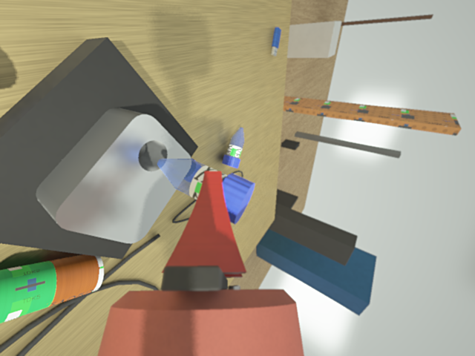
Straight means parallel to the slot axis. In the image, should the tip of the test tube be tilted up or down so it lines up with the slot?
down

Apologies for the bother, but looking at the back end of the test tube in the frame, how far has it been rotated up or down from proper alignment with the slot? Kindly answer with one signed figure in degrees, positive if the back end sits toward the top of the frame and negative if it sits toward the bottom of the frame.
-3°

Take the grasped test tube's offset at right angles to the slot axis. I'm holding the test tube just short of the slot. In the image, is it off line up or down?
down

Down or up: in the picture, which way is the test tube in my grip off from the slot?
down

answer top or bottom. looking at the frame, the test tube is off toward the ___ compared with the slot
bottom

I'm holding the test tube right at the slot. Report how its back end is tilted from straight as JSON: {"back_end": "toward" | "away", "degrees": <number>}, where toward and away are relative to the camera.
{"back_end": "away", "degrees": 17}

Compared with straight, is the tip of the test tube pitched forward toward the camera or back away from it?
The tip is pitched forward toward the camera.

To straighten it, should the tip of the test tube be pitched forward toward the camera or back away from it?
The tip should be pitched back away from the camera.
